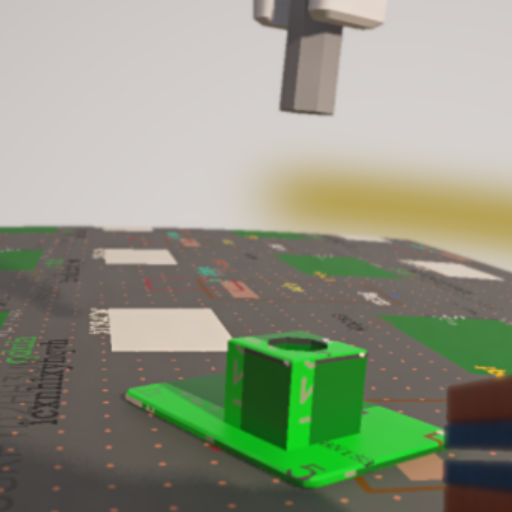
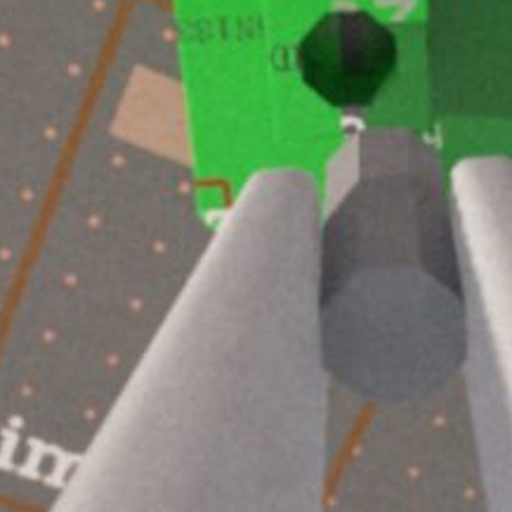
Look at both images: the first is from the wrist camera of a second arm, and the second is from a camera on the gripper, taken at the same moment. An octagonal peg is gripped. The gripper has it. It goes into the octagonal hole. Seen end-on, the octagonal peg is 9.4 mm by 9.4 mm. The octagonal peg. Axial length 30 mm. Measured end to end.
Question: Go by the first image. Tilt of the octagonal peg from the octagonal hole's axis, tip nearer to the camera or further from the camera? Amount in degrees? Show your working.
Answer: If it were straight, the octagonal peg would be seen about 94° from end-on
It's seen about 94° from end-on
Its tail end leans 94 - 94 = 0°
Final answer: 0°
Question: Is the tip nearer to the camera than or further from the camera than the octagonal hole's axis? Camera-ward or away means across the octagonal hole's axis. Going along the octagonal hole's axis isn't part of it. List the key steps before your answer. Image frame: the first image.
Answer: The first image: tip at (306, 112), octagonal hole at (297, 344)
The second image: tip at (385, 182), octagonal hole at (349, 59)
Let g be the gap along the axis, d the offset away from the first image's camera, and s the offset to the right in the first image
s ≈ -2.0 mm
In the first image it looks 40.9 mm out along the axis: 0.98 g + 0.22 d = 40.9
In the second image it looks 3.2 mm across the axis (right is positive): 0.8 d - 0.6 s = 3.2
Solving: g = 41.2 mm, d = 2.5 mm
Final answer: further
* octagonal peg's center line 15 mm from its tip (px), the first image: (315, 30)
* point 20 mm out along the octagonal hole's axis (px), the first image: (306, 233)
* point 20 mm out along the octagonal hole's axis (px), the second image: (348, 110)
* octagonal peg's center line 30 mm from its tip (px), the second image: (393, 336)
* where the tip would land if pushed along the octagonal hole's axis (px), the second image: (378, 59)
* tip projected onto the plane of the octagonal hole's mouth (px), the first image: (286, 340)
